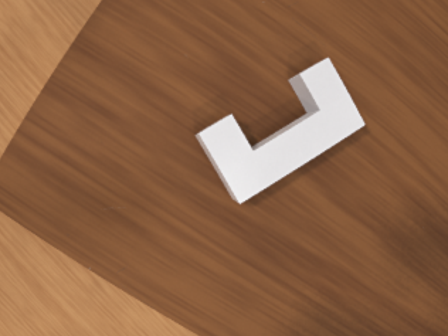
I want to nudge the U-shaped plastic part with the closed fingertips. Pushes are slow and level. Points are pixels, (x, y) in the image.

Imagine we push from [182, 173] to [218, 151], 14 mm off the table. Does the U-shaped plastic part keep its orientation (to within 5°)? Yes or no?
Yes
